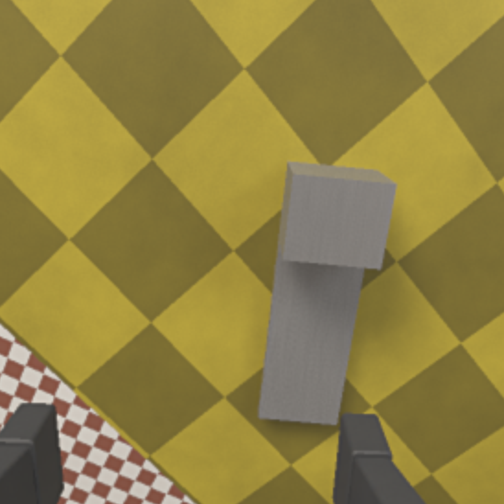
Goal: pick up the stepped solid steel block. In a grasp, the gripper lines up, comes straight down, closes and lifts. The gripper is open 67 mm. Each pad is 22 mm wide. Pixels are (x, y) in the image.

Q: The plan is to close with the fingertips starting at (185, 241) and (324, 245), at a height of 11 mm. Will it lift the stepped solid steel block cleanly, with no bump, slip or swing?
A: No
